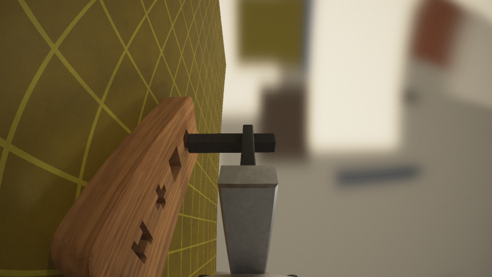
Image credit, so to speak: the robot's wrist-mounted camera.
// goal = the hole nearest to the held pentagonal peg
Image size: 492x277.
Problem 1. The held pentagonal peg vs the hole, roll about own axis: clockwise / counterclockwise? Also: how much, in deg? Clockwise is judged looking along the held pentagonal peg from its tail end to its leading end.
Clockwise, 2°
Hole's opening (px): x=186, y=140
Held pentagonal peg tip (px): x=188, y=143
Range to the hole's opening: 16.4 cm
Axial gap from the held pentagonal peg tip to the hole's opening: 1.9 mm
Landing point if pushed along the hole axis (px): x=186, y=143
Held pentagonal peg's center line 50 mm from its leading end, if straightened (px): x=252, y=143
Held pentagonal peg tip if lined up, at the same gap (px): x=188, y=140
